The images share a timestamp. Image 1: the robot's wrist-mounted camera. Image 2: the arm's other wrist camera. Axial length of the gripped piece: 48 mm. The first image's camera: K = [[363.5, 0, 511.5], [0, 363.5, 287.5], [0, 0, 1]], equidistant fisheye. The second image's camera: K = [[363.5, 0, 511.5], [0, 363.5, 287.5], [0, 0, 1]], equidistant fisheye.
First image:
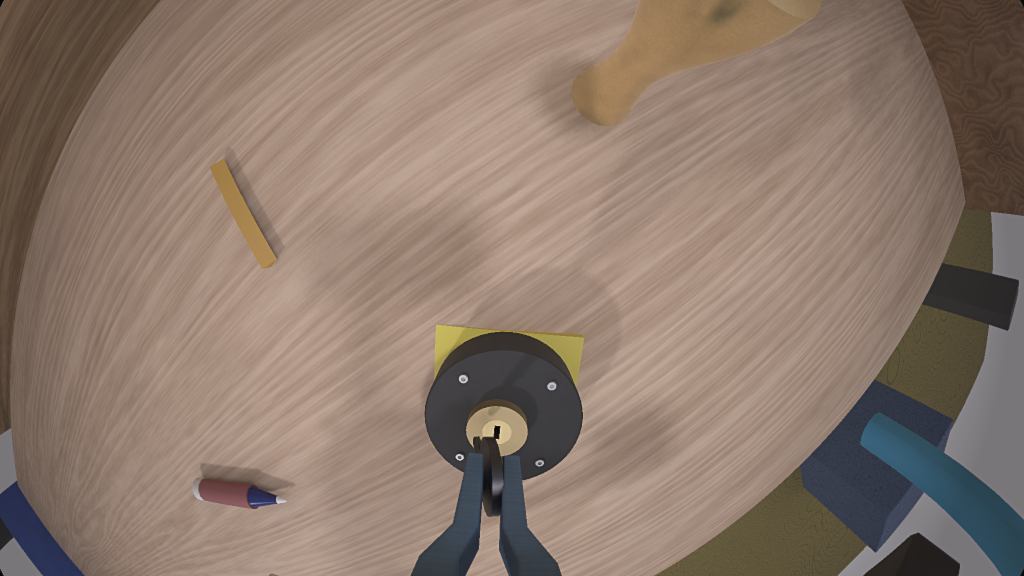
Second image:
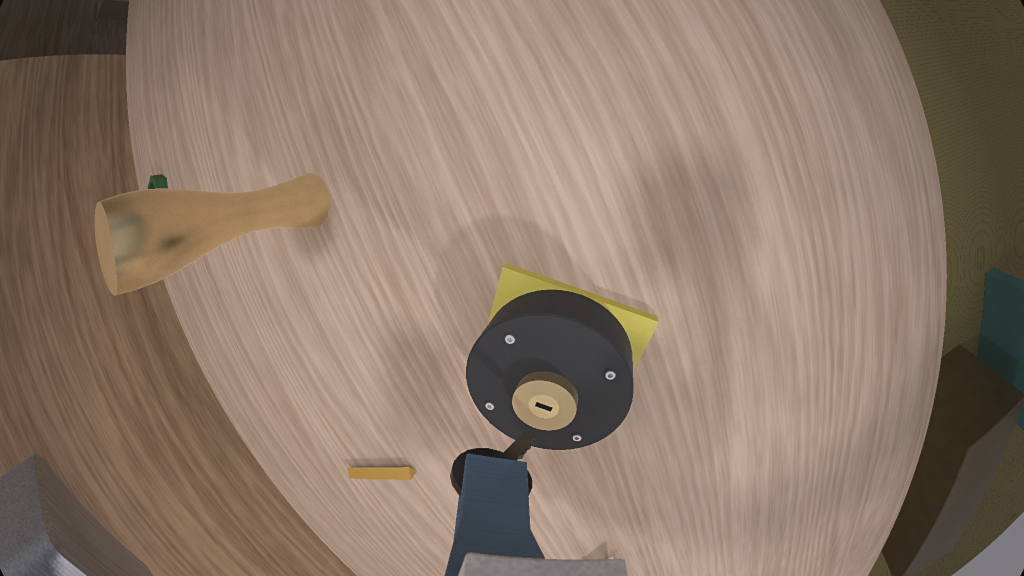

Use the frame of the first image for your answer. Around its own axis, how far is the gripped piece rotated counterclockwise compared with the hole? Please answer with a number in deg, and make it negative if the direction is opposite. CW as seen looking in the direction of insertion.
2
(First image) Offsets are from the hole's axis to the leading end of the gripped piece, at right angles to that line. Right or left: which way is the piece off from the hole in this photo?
It's off to the left.
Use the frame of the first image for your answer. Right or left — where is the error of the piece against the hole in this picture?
Left
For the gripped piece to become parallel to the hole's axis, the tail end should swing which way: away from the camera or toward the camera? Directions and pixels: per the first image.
away
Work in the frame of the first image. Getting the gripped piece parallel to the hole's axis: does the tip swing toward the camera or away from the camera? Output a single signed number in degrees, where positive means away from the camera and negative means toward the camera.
-15
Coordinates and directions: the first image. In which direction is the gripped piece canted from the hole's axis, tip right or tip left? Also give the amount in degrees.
left, 11°
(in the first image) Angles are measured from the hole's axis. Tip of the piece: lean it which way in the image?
Right
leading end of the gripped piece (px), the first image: (475, 441)
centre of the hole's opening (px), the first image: (496, 432)
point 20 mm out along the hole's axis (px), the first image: (495, 459)
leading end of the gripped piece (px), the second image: (533, 433)
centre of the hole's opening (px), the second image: (543, 406)
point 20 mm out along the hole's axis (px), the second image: (532, 441)
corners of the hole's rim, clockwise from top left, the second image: (536, 401), (552, 407), (550, 411), (534, 406)
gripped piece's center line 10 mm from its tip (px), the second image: (523, 445)
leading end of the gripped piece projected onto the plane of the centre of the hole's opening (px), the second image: (537, 420)
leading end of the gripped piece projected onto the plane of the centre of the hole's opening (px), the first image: (476, 430)
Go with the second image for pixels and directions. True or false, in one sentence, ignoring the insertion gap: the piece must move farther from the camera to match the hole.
False, it must not move farther from the camera.
